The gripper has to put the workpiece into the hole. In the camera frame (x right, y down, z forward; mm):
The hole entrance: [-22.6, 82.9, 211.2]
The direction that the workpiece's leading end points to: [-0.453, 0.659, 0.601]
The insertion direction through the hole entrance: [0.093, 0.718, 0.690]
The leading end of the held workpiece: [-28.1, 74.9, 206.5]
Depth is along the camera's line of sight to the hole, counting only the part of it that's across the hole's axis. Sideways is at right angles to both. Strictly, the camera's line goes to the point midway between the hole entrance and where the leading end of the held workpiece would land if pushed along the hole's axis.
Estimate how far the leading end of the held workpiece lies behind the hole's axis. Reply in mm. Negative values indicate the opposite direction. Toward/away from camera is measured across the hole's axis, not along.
4
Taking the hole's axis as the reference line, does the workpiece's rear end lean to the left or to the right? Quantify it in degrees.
right, 30 deg
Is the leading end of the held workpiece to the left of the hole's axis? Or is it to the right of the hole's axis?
left
